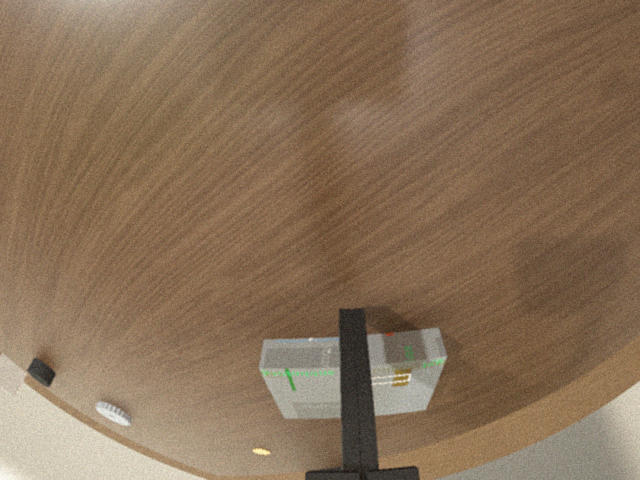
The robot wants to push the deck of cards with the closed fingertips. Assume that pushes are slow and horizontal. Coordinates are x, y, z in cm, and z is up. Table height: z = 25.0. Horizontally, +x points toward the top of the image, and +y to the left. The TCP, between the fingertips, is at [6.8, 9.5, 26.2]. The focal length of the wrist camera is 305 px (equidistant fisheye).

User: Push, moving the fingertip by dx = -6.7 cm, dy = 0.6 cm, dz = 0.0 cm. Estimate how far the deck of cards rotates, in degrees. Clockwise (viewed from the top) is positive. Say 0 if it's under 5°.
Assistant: -15
